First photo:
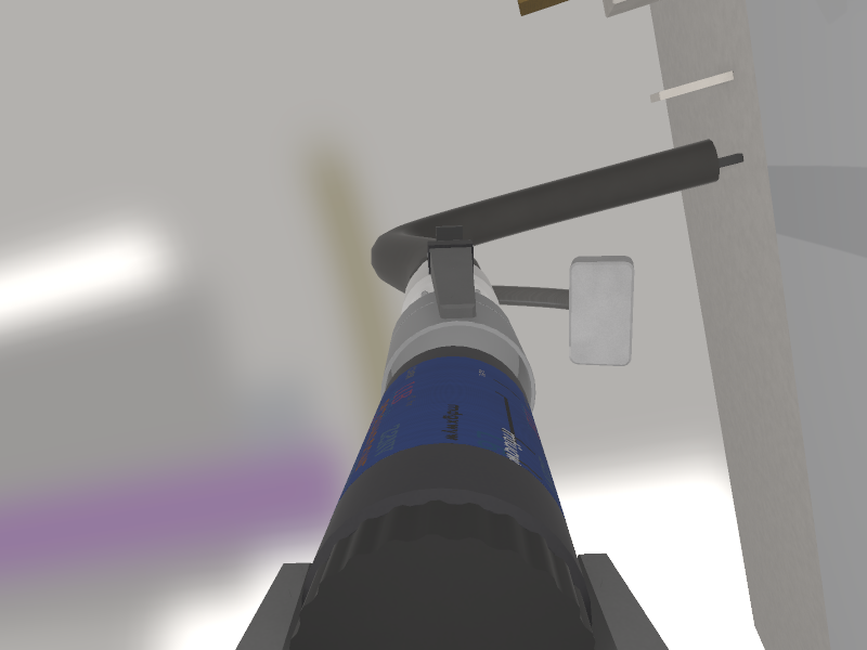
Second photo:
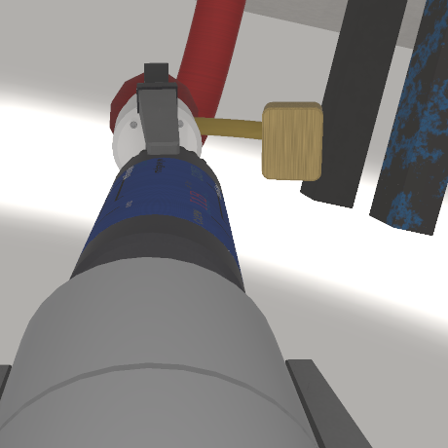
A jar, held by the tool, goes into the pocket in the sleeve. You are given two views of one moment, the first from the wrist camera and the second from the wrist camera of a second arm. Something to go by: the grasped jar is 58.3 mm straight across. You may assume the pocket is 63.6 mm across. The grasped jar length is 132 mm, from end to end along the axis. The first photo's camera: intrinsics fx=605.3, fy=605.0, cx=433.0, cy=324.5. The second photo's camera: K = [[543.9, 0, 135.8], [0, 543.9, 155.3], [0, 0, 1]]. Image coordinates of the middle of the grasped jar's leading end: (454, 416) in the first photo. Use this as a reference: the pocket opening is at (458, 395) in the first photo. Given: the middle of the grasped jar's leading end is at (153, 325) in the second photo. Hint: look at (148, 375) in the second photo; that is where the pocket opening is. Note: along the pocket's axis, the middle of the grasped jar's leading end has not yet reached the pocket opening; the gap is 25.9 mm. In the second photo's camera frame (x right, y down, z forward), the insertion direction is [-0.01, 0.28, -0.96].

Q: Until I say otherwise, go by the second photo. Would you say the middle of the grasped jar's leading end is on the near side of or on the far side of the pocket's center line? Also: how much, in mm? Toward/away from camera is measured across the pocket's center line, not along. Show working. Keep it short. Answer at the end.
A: The second photo: leading end at (153, 325), pocket at (148, 375)
The first photo: leading end at (454, 416), pocket at (458, 395)
Let g be the gap along the axis, d the offset away from the second photo's camera, and s the offset to the right in the second photo
s ≈ 2.0 mm
In the second photo it looks 14.0 mm out along the axis: 0.62 g - 0.78 d + 0.01 s = 14.0
In the first photo it looks -2.4 mm across the axis (right is positive): -1.0 d + 0.09 s = -2.4
Solving: g = 25.8 mm, d = 2.6 mm
Final answer: Far side, 2.6 mm
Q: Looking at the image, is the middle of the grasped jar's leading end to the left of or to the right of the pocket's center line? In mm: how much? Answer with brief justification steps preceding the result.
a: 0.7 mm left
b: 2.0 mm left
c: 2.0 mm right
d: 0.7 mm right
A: Leading end at (153, 325), pocket at (148, 375)
Gap along the axis ≈ 25.9 mm
Pushed straight in, it lands at (156, 383)
Its miss has a component of 7.7 px right
Scale that way ≈ 3.89 px/mm
Offset = 7.7 / 3.89 = 2.0 mm
Final answer: c
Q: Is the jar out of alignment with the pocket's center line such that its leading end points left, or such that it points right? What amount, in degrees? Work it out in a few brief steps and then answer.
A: Leading end at (153, 325)
50 mm back along its center line: (160, 257)
If it were straight, that would be at (150, 251)
The difference has a component of 10.0 px right
At about 2.55 px/mm, that's 10.0 / 2.55 = 3.9 mm
Its rear end leans asin(3.9 / 50) = 4° that way, so its leading end points left
Final answer: Left, 4 degrees
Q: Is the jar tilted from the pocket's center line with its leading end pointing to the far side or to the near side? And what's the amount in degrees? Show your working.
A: Leading end at (153, 325)
50 mm back along its center line: (160, 257)
If it were straight, that would be at (150, 251)
The difference has a component of 6.2 px to the far side
At about 2.32 px/mm, that's 6.2 / 2.32 = 2.7 mm
Its rear end leans asin(2.7 / 50) = 3° that way, so its leading end points to the near side
Final answer: Near side, 3 degrees
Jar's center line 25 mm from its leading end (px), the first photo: (453, 441)
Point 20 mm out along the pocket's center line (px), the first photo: (460, 415)
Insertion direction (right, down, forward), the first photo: [0.00, -0.28, 0.96]
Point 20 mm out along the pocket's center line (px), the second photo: (147, 329)
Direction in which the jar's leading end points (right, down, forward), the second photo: [-0.09, 0.23, -0.97]
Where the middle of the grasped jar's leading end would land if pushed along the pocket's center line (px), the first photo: (452, 391)
